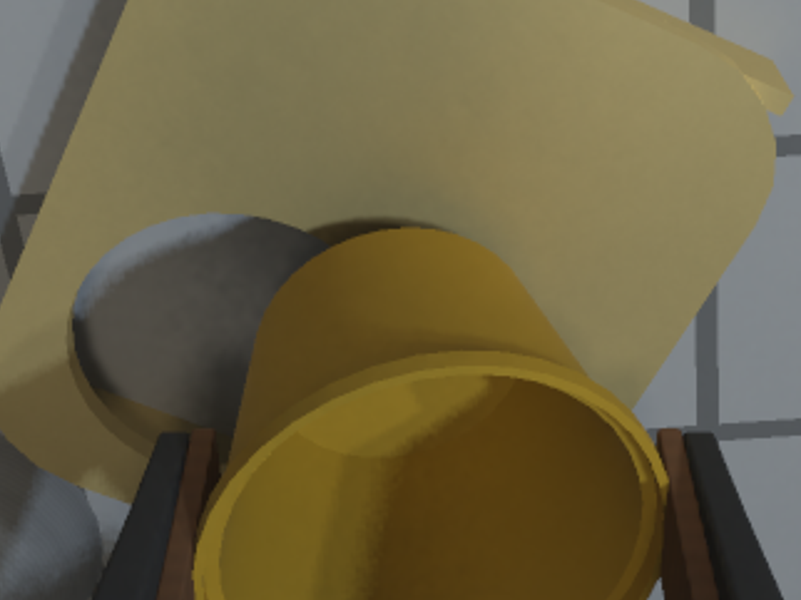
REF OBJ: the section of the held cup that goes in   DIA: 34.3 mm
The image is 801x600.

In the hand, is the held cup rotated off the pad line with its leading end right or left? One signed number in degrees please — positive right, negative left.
-10

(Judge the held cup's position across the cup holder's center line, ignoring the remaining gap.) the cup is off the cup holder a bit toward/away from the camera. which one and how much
toward, 9.1 mm

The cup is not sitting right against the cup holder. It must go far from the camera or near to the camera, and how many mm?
Far from the camera, by 9.1 mm.

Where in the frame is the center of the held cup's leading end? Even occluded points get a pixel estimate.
(396, 347)

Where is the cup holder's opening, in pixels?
(231, 353)

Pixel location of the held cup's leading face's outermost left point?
(254, 346)

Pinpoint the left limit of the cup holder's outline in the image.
(66, 333)

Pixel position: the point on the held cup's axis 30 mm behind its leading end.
(439, 558)

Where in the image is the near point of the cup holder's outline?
(246, 215)

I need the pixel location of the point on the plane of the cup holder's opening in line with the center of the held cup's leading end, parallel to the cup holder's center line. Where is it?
(397, 315)
